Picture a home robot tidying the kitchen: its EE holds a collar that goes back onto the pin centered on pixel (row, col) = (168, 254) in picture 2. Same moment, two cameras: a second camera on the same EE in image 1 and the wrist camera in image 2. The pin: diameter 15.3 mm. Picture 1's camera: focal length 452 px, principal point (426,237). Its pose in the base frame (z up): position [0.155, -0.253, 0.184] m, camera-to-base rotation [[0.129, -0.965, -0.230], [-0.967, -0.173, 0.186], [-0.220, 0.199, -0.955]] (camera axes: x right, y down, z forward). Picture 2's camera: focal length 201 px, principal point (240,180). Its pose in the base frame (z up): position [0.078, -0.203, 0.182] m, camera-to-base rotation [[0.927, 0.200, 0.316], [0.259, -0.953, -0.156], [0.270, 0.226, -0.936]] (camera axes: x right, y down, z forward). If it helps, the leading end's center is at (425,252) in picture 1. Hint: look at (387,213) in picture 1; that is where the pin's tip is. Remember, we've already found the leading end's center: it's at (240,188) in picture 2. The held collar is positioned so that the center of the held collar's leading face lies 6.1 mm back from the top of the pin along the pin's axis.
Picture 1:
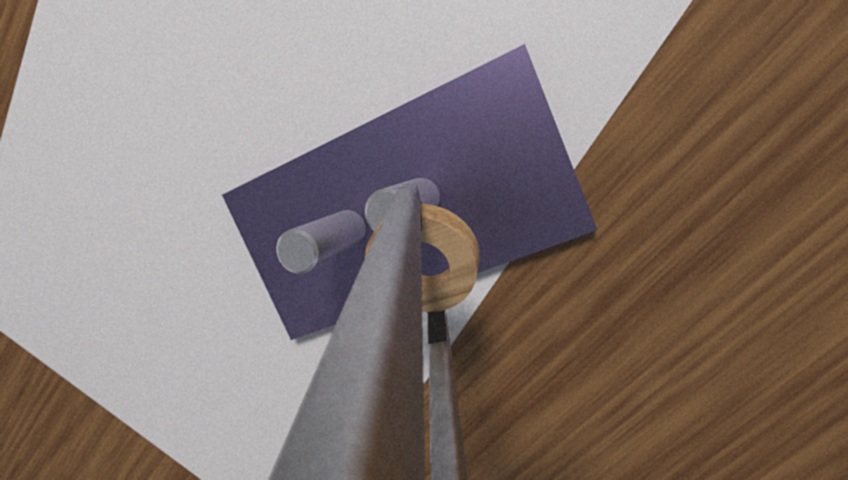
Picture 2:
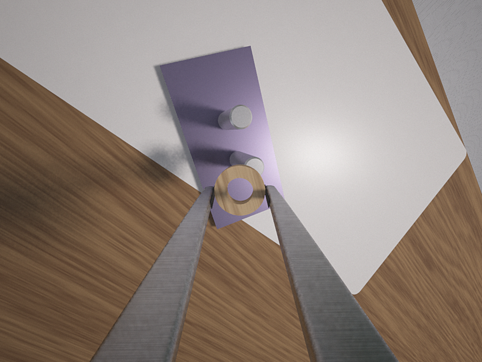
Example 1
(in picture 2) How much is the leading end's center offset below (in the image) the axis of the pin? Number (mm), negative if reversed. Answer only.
12.0

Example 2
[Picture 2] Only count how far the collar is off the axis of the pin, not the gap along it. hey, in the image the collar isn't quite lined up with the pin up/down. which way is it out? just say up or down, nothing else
down

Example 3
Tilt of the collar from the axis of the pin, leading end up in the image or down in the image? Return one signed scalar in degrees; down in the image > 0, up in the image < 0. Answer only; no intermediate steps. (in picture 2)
2

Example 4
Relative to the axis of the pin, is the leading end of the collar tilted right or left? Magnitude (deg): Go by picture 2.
19° right
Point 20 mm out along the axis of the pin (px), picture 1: (364,224)
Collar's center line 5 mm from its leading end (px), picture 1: (422,261)
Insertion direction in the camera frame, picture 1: [0.22, -0.20, 0.96]
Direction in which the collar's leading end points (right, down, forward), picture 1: [0.20, -0.50, 0.84]
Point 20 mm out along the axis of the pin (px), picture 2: (265,173)
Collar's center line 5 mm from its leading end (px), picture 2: (239,190)
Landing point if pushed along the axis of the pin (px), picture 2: (237,186)
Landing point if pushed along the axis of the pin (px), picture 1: (429,247)
